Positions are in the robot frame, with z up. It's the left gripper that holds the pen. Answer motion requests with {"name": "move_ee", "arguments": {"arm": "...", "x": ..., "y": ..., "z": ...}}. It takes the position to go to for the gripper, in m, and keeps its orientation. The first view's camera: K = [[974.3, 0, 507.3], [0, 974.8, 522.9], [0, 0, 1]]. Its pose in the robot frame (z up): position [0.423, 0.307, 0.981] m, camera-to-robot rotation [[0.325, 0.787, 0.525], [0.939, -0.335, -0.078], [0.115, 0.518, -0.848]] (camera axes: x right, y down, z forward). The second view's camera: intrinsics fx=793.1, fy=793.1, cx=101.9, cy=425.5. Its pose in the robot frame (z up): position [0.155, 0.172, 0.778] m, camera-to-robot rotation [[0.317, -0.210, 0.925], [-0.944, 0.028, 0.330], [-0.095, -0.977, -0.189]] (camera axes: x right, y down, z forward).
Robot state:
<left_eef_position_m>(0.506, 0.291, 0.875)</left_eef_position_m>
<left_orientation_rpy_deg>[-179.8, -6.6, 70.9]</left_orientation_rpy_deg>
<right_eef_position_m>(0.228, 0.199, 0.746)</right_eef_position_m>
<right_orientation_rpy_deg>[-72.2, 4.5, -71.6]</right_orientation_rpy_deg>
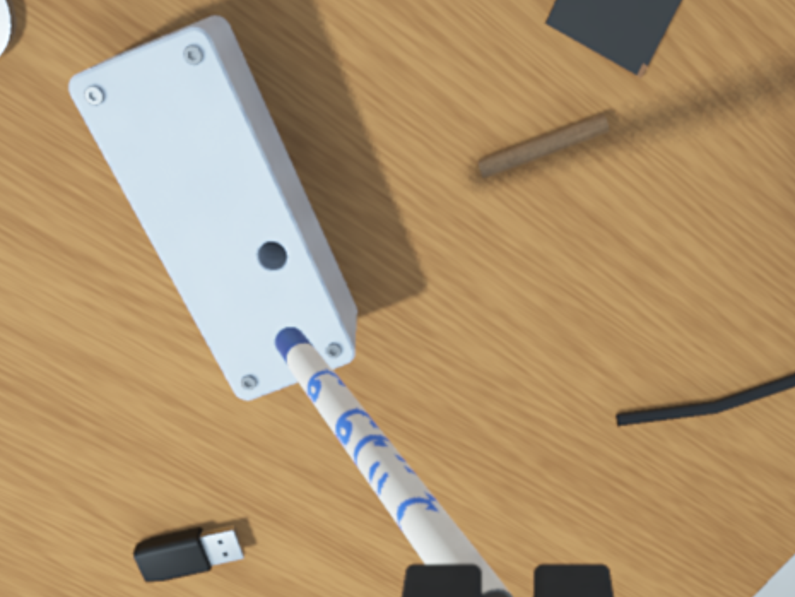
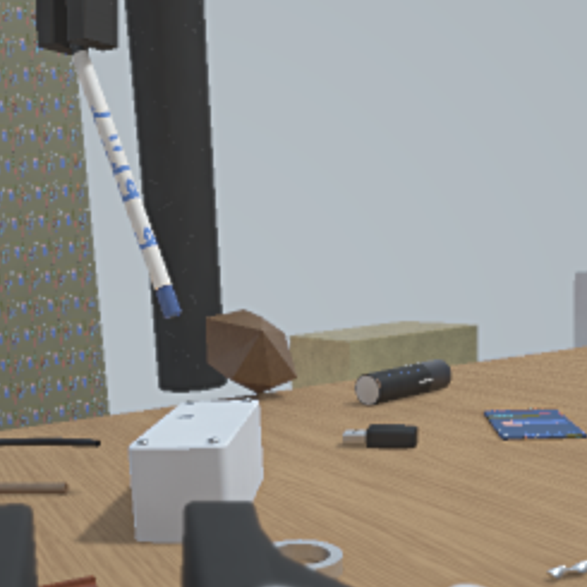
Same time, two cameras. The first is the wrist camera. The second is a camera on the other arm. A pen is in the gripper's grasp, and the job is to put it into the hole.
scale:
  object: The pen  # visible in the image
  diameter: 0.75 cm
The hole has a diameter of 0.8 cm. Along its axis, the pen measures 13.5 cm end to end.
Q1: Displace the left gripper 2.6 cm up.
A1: {"name": "move_ee", "arguments": {"arm": "left", "x": 0.506, "y": 0.291, "z": 0.901}}
